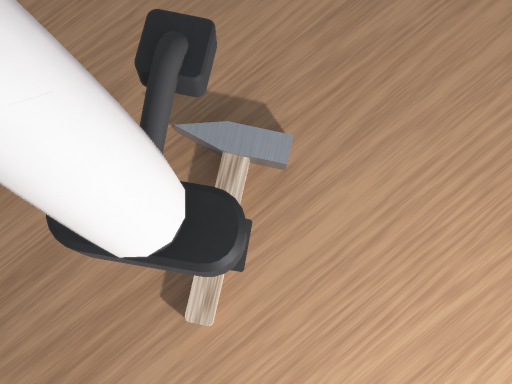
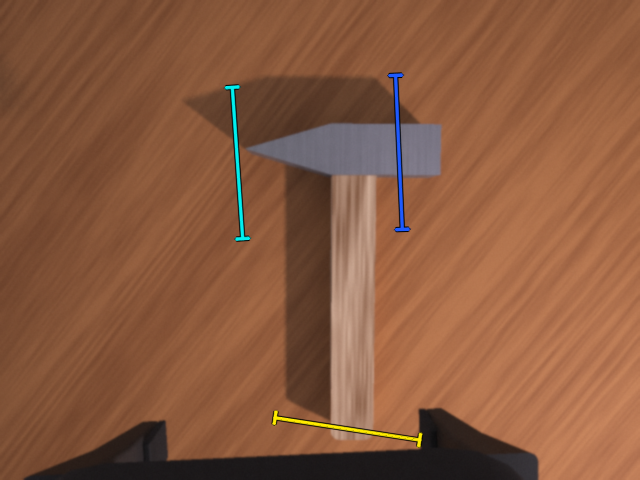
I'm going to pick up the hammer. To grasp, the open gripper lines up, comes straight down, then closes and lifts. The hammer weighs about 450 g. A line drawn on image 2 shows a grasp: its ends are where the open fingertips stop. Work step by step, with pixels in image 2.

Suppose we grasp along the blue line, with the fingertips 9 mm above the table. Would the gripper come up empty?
Open fingertips: (395, 75) and (402, 229)
Way in: clear.
The fingers overlap it by 17 mm from their tips.
Width at the pads: 26 mm
Once gripped, the pads press on it head-on.
Weight: about 450 g
Center of mass: (359, 165), 23 mm horizontally from the middle of where it's gripped
The pads can hold that.
Answer: No.
